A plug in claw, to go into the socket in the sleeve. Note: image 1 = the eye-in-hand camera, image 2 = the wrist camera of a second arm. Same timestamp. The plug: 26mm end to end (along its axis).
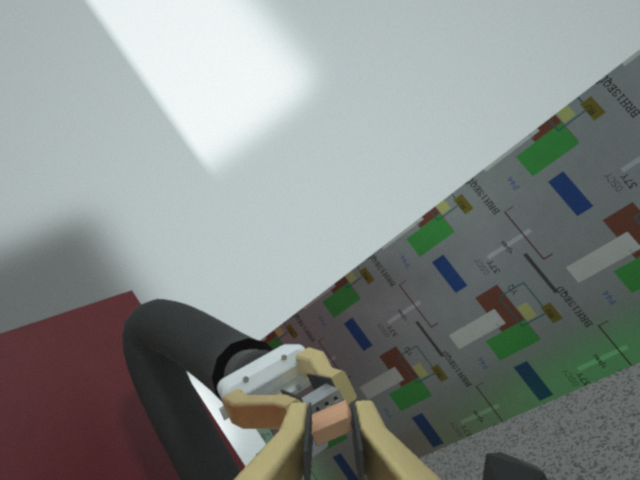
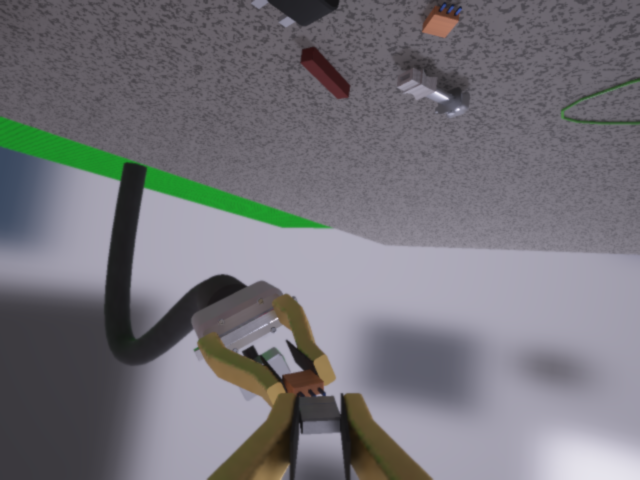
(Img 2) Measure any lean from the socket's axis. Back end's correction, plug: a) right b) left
a
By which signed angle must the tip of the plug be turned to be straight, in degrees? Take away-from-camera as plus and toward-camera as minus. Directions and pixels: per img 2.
-7°
